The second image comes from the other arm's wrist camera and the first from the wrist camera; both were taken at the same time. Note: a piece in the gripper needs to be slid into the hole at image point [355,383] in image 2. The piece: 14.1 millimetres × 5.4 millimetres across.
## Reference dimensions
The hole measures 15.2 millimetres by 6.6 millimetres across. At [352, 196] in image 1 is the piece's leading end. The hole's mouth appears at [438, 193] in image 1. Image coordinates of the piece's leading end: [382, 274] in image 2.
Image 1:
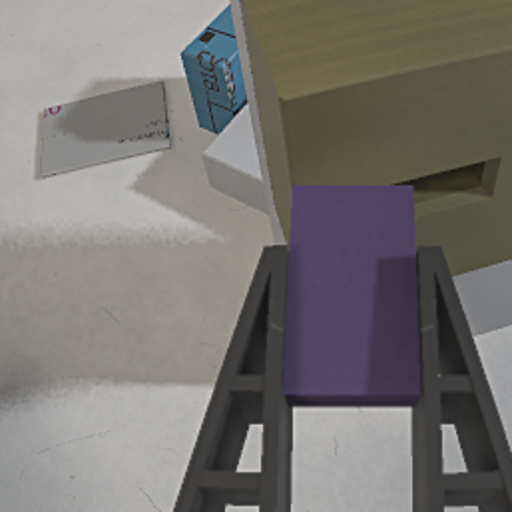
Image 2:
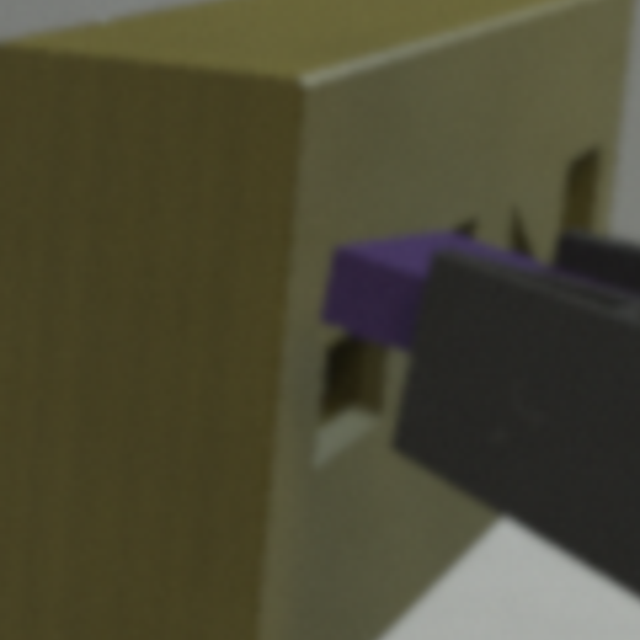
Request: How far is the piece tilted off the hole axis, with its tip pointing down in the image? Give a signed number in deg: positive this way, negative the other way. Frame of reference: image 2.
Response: -10
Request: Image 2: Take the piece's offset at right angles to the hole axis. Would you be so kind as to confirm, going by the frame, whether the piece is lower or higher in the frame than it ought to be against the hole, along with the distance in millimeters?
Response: Higher, 8 mm
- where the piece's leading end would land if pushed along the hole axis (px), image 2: [314, 265]
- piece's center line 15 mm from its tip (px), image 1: [352, 313]
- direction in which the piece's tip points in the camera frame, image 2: [-0.76, -0.31, 0.57]
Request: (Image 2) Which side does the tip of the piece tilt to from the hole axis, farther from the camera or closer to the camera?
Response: farther
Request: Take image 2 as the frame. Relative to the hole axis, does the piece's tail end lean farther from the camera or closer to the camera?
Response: closer
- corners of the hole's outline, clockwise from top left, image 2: [330, 360], [386, 325], [378, 405], [322, 445]
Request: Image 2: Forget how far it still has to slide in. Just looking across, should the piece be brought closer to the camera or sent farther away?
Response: farther away
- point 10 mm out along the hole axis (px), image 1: [465, 250]
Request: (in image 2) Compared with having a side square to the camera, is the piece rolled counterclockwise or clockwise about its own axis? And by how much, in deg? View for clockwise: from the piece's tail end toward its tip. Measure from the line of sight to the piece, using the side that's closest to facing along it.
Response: 15° counterclockwise
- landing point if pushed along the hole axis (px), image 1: [340, 165]
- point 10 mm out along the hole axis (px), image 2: [481, 403]
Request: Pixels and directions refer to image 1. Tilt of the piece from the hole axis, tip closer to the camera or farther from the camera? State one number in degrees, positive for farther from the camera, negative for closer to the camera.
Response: -1
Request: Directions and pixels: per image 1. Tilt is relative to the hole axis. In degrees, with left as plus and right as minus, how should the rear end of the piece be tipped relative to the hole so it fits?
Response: -19°
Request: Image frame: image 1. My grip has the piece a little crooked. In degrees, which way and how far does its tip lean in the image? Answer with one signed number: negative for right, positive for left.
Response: -19°
